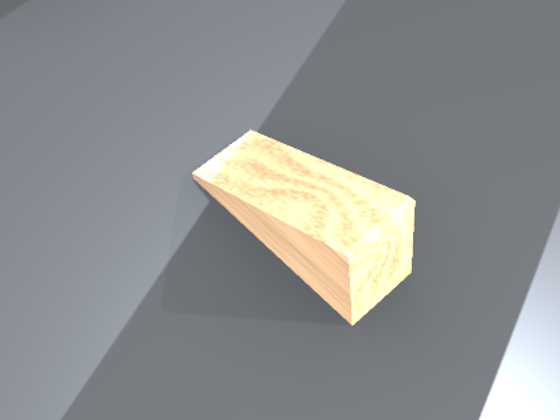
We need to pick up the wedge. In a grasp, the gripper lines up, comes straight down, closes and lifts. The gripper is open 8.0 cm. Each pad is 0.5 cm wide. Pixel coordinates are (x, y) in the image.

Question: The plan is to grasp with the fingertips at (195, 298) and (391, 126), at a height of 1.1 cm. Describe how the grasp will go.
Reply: It's held firmly, and lifts cleanly.
